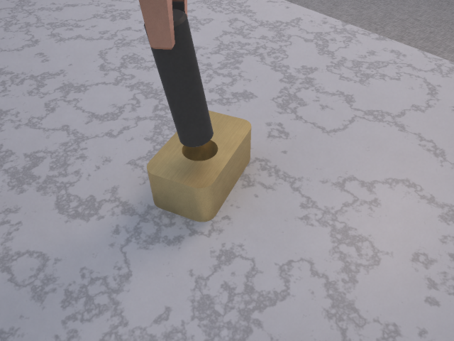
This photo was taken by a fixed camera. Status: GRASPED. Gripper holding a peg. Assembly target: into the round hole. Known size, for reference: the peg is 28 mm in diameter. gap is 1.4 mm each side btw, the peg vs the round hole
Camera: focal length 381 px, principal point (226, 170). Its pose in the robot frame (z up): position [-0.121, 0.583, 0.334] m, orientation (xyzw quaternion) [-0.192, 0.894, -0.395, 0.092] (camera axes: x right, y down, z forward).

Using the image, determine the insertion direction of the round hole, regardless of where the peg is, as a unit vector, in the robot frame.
[0.00, 0.00, -1.00]
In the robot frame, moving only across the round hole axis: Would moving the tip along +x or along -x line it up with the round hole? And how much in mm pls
1.6 mm +x
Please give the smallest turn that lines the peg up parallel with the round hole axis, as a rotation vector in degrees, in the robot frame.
[6, -6, 0]
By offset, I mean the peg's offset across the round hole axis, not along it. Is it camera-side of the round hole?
Yes.
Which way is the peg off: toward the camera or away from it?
Toward the camera, 6.2 mm.
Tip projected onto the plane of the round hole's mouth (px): (198, 154)
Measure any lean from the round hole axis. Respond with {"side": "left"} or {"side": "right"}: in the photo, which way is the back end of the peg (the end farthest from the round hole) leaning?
{"side": "left"}
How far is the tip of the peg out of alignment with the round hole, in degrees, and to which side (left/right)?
8 degrees, right
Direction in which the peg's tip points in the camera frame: [0.15, 0.70, 0.70]
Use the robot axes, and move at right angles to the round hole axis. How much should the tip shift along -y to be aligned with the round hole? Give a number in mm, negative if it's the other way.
6.2
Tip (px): (196, 137)
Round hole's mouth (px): (199, 149)
